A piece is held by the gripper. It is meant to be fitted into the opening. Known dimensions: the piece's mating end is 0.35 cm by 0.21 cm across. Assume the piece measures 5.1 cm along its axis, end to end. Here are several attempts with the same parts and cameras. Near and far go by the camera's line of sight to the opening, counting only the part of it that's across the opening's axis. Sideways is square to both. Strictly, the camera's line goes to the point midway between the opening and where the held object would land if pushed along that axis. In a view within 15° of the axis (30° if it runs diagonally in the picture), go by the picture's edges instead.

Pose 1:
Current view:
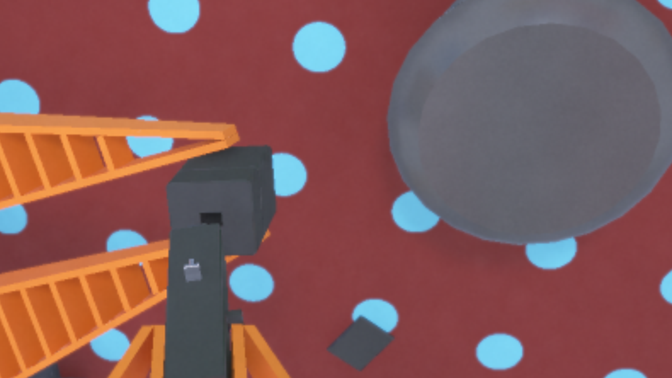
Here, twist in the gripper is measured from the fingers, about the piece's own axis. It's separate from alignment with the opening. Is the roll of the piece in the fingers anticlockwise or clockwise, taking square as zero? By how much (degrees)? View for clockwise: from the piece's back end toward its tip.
9° anticlockwise

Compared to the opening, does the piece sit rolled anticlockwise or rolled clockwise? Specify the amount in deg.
2° anticlockwise

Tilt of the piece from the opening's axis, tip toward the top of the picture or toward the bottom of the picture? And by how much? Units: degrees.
8° up

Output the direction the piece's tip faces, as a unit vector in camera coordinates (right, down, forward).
[-0.01, -0.52, 0.86]

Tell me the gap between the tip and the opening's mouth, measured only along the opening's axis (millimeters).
8.8

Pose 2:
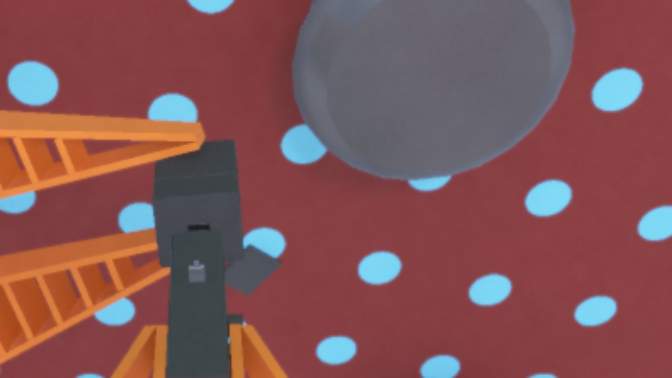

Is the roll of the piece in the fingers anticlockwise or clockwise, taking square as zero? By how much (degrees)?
3° anticlockwise

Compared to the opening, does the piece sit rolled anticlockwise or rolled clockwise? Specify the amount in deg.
2° clockwise

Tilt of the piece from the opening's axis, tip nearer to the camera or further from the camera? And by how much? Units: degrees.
2° further

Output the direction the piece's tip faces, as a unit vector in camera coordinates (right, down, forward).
[-0.01, -0.49, 0.87]

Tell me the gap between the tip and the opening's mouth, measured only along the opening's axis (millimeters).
6.9

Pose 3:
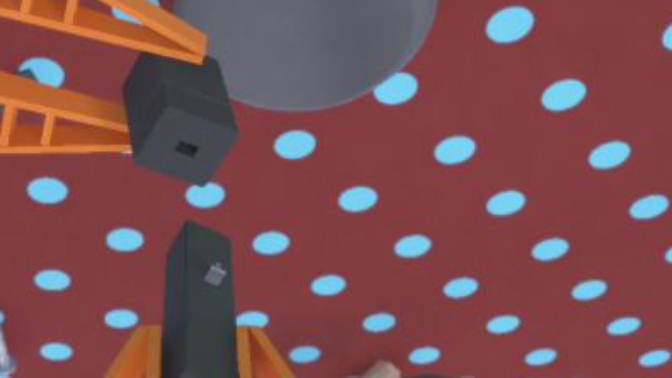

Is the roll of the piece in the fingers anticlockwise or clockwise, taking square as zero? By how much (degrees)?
28° clockwise

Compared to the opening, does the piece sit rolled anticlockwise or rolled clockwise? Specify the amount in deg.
0°

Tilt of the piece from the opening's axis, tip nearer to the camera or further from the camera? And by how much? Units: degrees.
16° further

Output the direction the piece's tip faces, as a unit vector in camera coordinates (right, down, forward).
[-0.01, -0.52, 0.86]

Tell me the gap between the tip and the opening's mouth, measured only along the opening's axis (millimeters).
20.9

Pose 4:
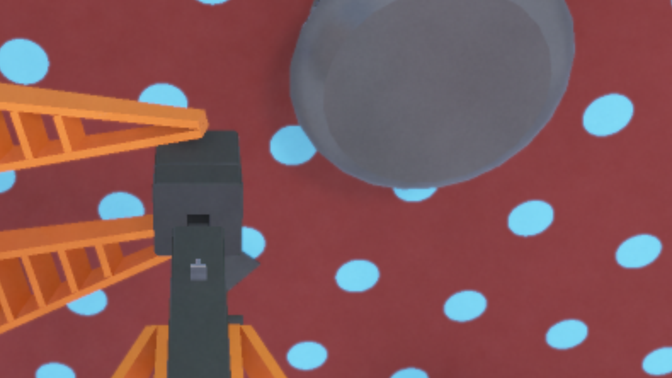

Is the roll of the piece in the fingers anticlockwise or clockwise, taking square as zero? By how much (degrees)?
0°

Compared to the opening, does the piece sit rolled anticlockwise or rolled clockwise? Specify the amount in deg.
0°

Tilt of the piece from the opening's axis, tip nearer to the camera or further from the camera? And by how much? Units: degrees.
0°

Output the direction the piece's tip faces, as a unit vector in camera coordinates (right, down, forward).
[-0.01, -0.52, 0.86]

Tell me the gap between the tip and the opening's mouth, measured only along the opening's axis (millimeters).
3.0

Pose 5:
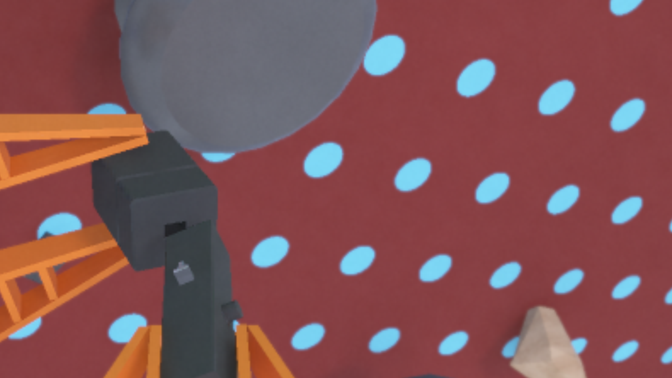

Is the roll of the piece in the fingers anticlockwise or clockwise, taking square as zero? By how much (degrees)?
24° anticlockwise

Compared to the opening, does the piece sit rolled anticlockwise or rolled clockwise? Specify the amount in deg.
24° anticlockwise

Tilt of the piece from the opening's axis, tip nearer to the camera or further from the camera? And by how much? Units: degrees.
14° further

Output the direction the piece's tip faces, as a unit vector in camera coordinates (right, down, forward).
[-0.01, -0.52, 0.86]

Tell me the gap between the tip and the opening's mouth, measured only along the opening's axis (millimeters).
0.9

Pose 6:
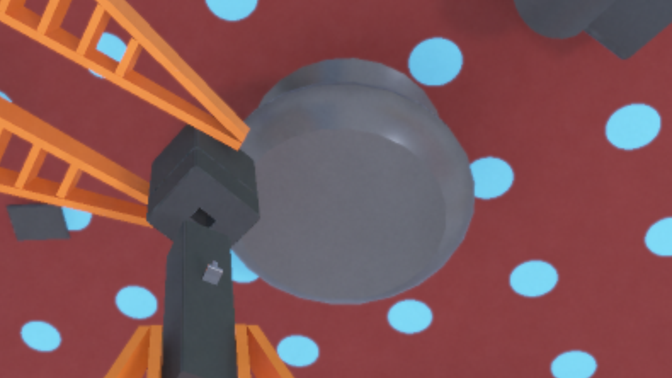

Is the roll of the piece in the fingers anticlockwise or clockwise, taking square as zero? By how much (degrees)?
24° clockwise

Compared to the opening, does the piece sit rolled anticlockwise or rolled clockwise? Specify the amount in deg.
17° anticlockwise

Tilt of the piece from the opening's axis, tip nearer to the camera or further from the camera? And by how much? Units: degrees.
0°

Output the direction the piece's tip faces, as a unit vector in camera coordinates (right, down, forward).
[-0.01, -0.52, 0.86]

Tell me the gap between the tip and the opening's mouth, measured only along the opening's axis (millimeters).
6.0
